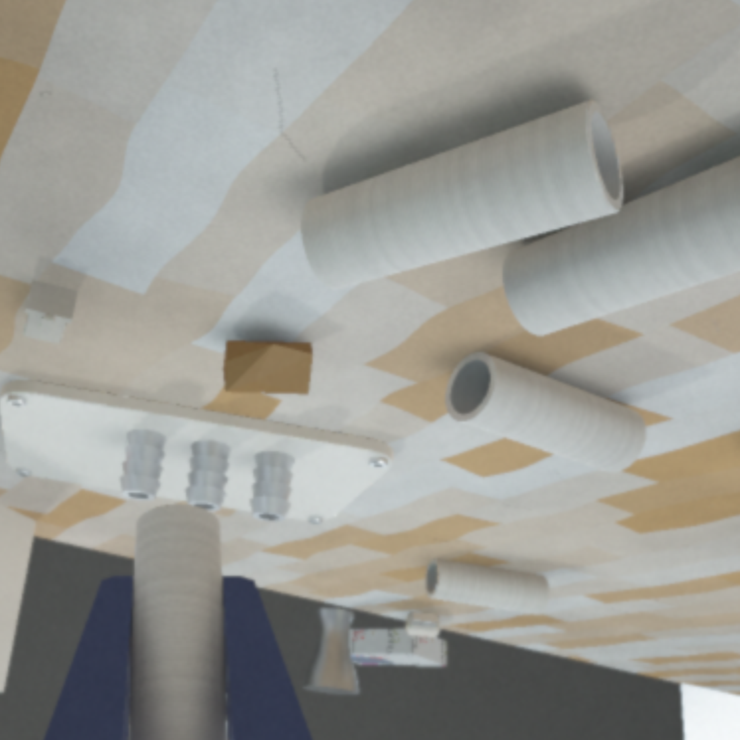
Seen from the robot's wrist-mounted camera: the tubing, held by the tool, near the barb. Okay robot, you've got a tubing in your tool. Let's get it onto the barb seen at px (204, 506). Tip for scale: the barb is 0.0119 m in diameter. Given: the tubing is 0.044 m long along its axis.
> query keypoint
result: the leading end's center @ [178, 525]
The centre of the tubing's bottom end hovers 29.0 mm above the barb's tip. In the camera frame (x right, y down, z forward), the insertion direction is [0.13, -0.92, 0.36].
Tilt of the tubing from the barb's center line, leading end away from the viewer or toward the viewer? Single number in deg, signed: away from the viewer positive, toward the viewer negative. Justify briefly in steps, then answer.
If it were straight, the tubing would be seen about 75° from end-on
It's seen about 59° from end-on
Its tail end leans 75 - 59 = 16° toward the viewer, so its leading end points away from the viewer
Answer: 16
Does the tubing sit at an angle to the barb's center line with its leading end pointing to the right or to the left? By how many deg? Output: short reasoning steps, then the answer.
Leading end at [178, 525]
30 mm back along its center line: [178, 683]
If it were straight, that would be at [155, 693]
The difference has a component of 21.0 px to the right
At about 5.95 px/mm, that's 21.0 / 5.95 = 3.5 mm
Its tail end leans asin(3.5 / 30) = 7° that way, so its leading end points to the left
Answer: Left, 7°
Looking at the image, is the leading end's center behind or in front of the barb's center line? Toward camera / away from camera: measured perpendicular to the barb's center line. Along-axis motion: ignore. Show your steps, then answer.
Leading end at [178, 525], barb at [204, 506]
Gap along the axis ≈ 29.0 mm
Pushed straight on, it lands at [196, 382]
Its miss has a component of 117.6 px toward the viewer
Scale that way ≈ 1.4 px/mm
Offset = 117.6 / 1.4 = 84.0 mm
Answer: In front
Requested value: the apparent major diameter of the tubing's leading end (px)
85 px
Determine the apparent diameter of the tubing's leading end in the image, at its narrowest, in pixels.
44 px
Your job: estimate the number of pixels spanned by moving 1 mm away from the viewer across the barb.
1.0
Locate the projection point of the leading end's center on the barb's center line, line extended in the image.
[191, 608]
